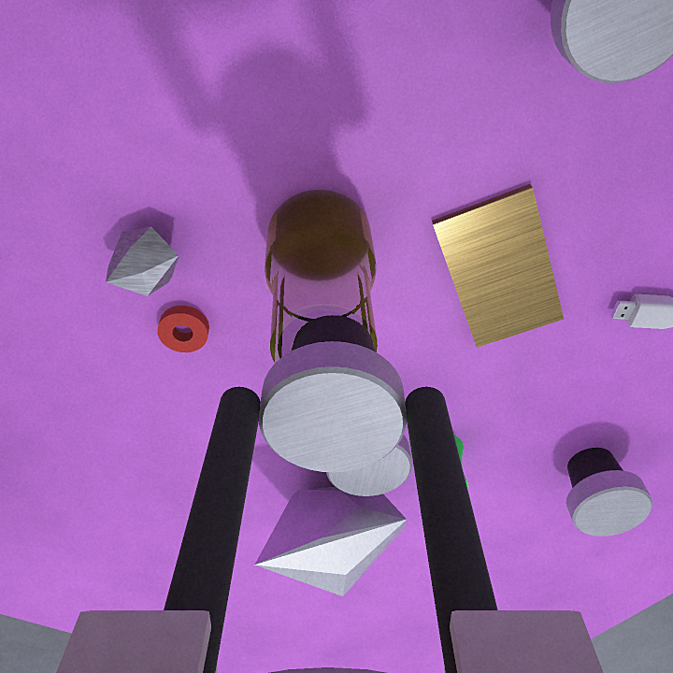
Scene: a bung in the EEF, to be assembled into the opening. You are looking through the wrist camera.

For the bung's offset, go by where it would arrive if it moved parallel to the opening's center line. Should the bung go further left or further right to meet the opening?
left
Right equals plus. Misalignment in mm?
3 mm
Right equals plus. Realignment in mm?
-3 mm
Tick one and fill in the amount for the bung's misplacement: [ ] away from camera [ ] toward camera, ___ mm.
Toward camera, 3 mm
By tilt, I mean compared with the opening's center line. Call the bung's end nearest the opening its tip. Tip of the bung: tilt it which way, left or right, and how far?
2.4° to the left
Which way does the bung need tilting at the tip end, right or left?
Left
